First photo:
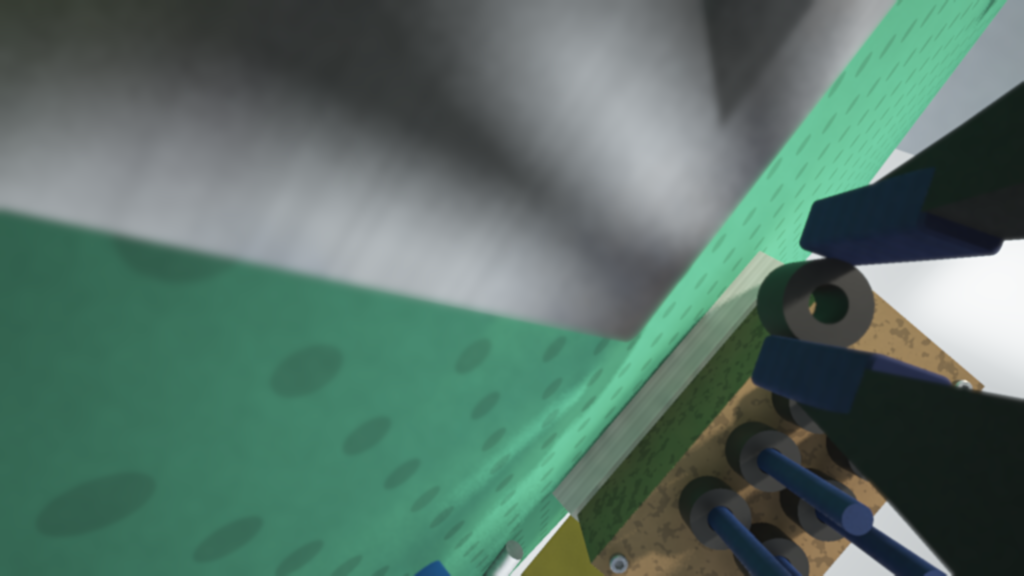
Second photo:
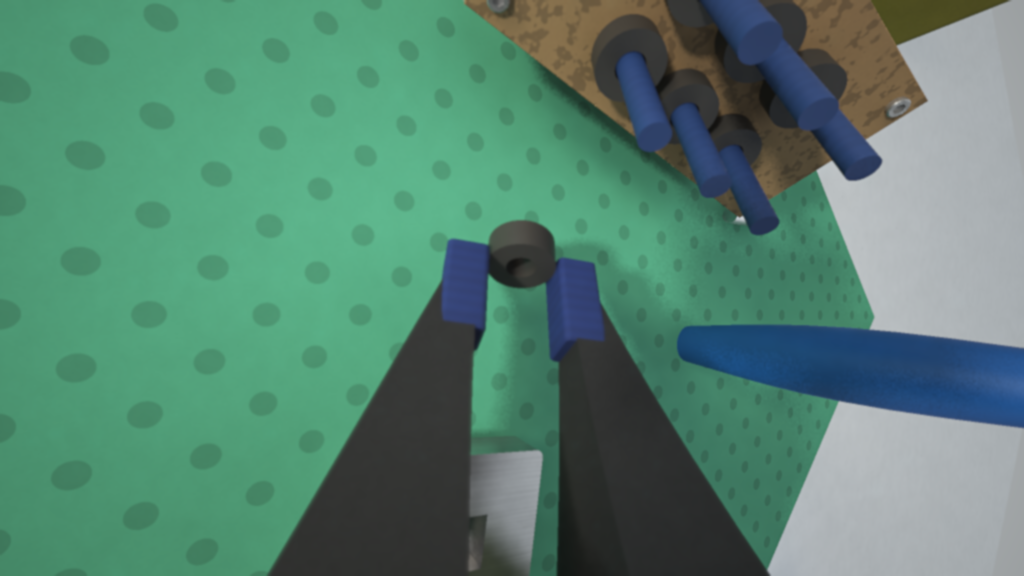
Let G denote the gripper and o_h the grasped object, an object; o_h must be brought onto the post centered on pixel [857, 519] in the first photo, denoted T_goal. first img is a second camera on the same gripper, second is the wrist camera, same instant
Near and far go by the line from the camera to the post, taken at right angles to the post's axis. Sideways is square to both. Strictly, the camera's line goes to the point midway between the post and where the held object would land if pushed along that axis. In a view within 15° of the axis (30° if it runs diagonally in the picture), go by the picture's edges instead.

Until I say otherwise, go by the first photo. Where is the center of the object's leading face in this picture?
[797, 303]

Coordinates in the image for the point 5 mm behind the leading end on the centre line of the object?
[816, 304]

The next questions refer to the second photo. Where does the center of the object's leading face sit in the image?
[521, 243]

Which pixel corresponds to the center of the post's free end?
[715, 186]

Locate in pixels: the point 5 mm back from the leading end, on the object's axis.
[521, 258]

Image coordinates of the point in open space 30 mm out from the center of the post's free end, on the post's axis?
[766, 302]

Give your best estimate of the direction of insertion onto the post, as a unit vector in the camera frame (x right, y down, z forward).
[0.00, -0.81, 0.58]

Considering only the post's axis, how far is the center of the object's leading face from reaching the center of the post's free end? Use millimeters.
1 mm

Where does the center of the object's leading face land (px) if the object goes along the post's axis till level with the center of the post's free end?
[521, 239]

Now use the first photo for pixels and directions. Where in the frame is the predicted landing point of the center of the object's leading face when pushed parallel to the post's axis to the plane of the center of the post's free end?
[792, 303]

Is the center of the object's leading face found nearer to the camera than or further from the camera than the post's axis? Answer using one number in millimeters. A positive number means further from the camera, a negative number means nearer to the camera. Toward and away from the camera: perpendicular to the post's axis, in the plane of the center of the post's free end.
-27

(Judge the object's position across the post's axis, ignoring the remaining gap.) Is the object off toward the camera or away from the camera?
toward the camera

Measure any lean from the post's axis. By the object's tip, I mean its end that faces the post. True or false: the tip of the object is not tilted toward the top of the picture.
True

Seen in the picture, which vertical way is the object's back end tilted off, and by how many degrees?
Up, 1.8°

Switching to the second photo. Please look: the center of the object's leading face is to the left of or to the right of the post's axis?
Left

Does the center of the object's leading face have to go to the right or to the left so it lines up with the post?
Right
